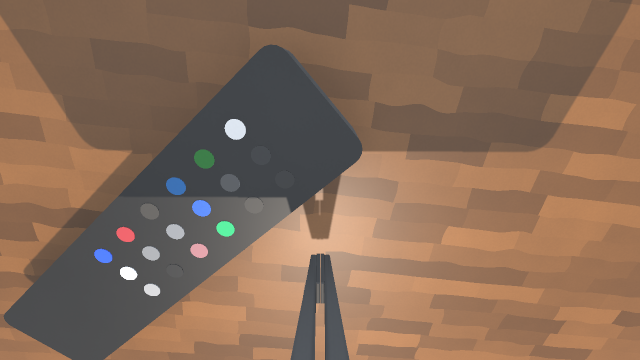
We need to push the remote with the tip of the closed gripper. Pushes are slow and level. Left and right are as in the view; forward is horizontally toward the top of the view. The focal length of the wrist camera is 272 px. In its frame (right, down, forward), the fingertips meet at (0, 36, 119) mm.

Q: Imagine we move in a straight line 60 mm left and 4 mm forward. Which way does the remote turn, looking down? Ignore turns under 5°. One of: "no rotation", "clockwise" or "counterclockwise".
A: no rotation
